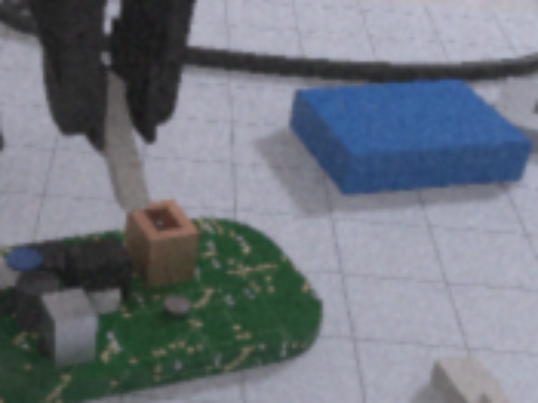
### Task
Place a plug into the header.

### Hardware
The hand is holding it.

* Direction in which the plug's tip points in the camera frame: [0.25, 0.87, 0.42]
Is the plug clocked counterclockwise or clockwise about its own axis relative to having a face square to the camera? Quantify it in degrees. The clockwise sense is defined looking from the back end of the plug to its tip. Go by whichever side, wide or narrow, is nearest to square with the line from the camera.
Hard to tell from this view: somewhere between 4 degrees counterclockwise and 38 degrees counterclockwise. A closer look or another angle would help.
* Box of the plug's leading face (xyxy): [116, 195, 152, 215]
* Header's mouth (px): [162, 218]
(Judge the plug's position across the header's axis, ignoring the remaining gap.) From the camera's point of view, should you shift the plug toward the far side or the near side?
The far side
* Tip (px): [133, 204]
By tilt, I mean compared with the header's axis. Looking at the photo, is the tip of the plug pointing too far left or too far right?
It's pointing too far right.
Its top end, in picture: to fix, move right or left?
right
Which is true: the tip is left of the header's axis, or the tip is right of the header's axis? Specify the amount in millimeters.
5.0 mm left
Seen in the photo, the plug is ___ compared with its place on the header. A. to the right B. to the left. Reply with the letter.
B
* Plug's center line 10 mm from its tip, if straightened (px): [137, 152]
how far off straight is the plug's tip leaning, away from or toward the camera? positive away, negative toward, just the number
-10°
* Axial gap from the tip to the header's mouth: 3.5 mm
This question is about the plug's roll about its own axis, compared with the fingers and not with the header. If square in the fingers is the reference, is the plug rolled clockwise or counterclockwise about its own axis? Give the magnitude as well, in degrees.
Can't tell exactly from this view: somewhere between 27 degrees clockwise and 7 degrees counterclockwise. I'd look again from closer, or from another side.
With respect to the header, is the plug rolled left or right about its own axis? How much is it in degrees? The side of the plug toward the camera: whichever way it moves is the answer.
Hard to tell from this view: probably between 29 degrees left and 5 degrees right. I'd look again from closer, or from another side.
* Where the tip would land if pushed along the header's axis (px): [132, 222]
